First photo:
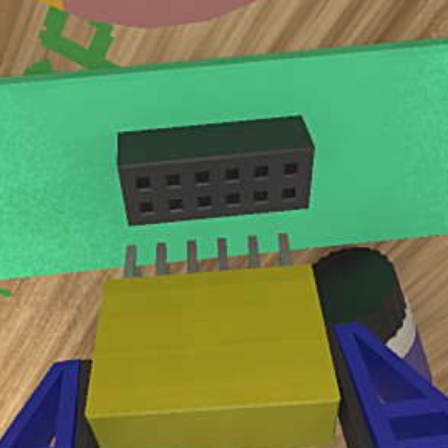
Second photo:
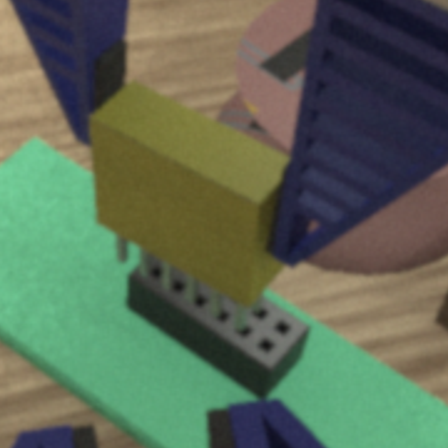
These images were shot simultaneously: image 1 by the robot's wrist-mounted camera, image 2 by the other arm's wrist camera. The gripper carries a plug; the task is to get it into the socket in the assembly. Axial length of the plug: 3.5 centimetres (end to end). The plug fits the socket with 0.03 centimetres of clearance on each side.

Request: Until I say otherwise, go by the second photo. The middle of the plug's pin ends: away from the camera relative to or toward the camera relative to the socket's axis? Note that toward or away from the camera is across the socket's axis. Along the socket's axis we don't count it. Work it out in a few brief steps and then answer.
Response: The second photo: leading end at (188, 283), socket at (218, 299)
The first photo: leading end at (208, 253), socket at (218, 189)
Let g be the gap along the axis, d the offset away from the second photo's camera, and s the offset to the right in the second photo
s ≈ -5.8 mm
In the second photo it looks 1.9 mm out along the axis: 0.59 g + 0.81 d + 0.02 s = 1.9
In the first photo it looks 10.2 mm out along the axis: 0.58 g - 0.75 d - 0.32 s = 10.2
Solving: g = 9.1 mm, d = -4.1 mm
Answer: toward
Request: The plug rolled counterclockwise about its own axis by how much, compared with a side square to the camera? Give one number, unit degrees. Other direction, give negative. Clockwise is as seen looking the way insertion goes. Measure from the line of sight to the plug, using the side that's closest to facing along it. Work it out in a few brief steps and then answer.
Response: Across its leading end, its midline runs from (127, 249) to (252, 318)
Square to the camera, that would run from (112, 281) to (264, 285)
So it's rolled about 34° clockwise
Answer: -34
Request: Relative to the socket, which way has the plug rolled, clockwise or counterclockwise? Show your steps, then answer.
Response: Across its leading end, its midline runs from (127, 249) to (252, 318)
Matched to the socket, that would run from (129, 247) to (250, 320)
So it's rolled about 2° counterclockwise
Answer: counterclockwise
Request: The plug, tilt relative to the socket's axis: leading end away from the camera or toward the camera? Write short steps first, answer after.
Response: If it were straight, the plug would be seen about 37° from end-on
It's seen about 39° from end-on
Its back end leans 39 - 37 = 2° away from the camera, so its leading end points toward the camera
Answer: toward
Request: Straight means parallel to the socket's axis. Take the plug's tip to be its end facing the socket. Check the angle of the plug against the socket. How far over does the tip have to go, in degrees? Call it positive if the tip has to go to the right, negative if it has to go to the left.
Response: -4°
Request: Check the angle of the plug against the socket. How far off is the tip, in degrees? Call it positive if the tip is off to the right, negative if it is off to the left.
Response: +4°
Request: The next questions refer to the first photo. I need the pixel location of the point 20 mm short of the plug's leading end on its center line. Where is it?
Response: (211, 344)
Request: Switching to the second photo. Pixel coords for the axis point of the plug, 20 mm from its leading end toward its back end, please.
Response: (190, 205)
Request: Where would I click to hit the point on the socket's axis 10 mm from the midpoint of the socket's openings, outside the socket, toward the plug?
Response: (224, 266)
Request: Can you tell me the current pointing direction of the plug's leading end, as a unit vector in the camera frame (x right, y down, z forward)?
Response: [0.01, 0.58, 0.81]
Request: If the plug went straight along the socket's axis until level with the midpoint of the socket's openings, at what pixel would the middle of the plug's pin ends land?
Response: (184, 312)
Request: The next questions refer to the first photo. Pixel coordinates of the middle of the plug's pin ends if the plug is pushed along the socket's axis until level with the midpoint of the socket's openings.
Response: (203, 221)
